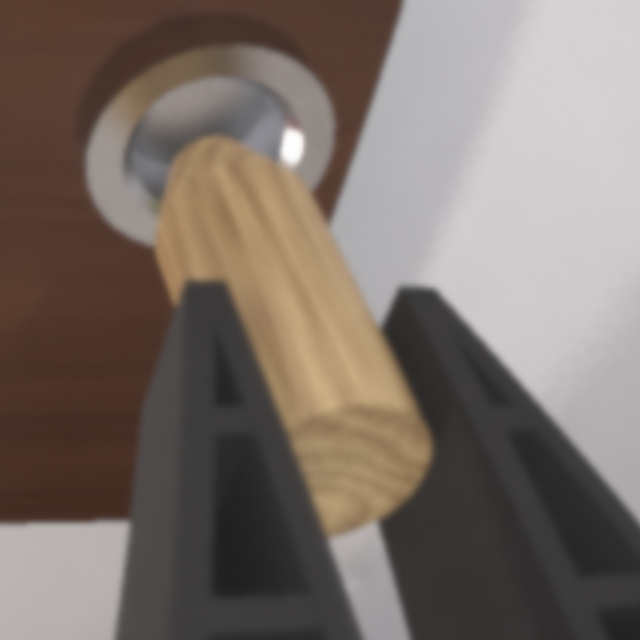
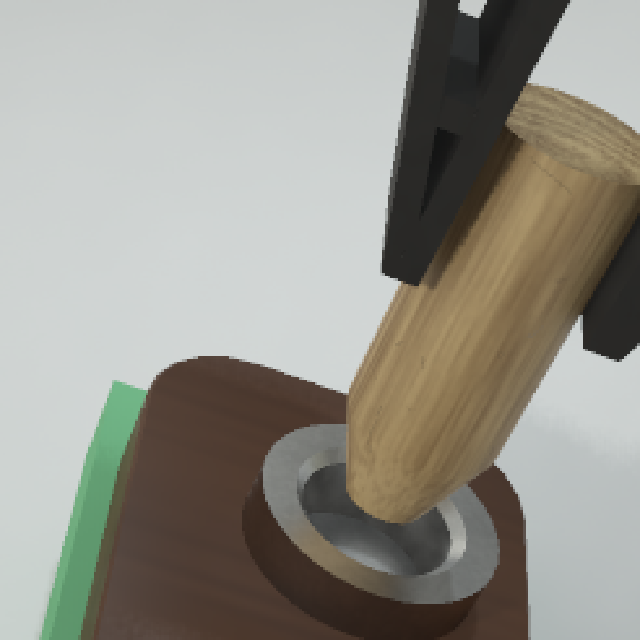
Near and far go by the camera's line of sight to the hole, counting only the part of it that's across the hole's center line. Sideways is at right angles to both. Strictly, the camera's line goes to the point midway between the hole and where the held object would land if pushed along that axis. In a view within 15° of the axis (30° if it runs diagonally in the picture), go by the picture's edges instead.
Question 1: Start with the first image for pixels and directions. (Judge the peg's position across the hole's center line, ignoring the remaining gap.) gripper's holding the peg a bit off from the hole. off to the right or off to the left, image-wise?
to the left

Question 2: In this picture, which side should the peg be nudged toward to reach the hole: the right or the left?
It should be nudged toward the right.

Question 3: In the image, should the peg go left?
No

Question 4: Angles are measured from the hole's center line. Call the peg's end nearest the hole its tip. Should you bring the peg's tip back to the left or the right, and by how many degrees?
The right, 2°

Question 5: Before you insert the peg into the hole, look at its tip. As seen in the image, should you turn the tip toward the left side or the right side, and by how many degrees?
The right side, 2 degrees

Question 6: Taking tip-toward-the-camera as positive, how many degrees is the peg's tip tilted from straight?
-3 degrees
